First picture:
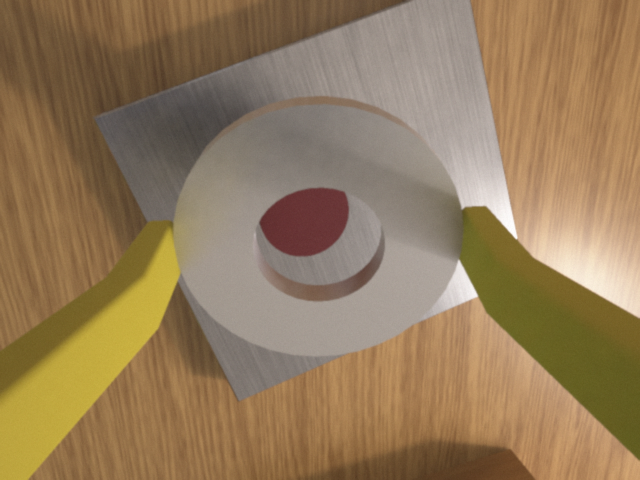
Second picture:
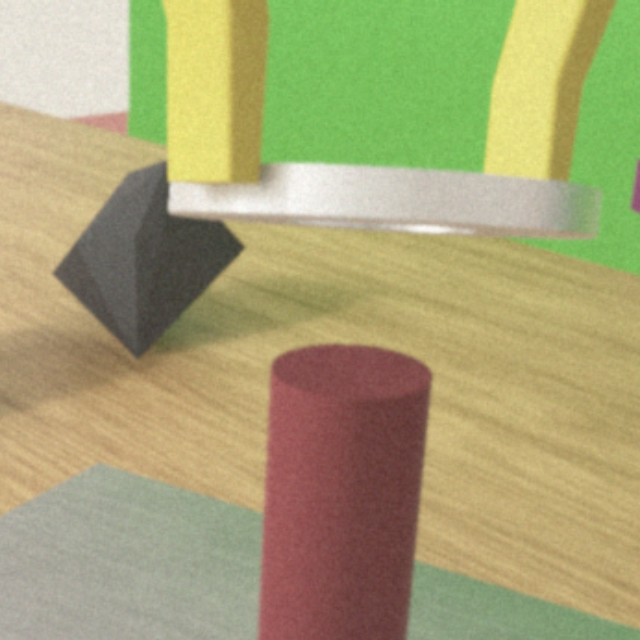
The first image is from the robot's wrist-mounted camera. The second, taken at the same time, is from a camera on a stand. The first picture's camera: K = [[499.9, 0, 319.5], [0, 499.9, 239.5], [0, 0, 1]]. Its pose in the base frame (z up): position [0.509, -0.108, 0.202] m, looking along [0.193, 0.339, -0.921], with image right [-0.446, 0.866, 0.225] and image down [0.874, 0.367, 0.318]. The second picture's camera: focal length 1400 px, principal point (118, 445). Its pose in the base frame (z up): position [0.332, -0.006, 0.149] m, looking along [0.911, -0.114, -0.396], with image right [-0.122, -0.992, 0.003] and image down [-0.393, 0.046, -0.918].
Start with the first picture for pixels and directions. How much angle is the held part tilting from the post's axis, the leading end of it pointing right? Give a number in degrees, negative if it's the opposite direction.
11

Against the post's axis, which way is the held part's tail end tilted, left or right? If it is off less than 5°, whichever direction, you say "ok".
Left

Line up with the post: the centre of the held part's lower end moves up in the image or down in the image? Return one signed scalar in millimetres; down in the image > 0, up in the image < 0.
1.9

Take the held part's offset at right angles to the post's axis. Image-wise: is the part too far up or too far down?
Too far up

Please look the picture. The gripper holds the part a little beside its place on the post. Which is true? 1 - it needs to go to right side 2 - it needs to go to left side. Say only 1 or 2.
1

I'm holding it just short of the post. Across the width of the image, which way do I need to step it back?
To the right.

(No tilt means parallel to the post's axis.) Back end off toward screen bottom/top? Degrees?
Toward screen bottom, 11°

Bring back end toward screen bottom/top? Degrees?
Toward screen top, 11°
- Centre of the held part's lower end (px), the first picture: (318, 233)
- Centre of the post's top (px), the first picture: (304, 213)
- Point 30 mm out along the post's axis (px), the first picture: (332, 251)
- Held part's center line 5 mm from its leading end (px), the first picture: (319, 244)
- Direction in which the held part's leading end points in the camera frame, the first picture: [-0.02, -0.50, 0.87]
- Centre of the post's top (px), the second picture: (351, 370)
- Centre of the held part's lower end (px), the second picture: (377, 226)
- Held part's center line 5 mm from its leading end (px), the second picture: (380, 192)
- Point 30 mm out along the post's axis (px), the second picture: (365, 178)
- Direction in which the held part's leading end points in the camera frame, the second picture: [-0.06, 0.99, 0.14]
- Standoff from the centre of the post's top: 23.0 mm
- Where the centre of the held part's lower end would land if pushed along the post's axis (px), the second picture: (366, 371)
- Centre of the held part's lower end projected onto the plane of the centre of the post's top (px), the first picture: (299, 207)

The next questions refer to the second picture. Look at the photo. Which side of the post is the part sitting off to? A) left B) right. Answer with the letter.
B

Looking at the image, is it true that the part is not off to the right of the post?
No

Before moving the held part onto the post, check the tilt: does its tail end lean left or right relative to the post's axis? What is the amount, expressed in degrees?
1° right
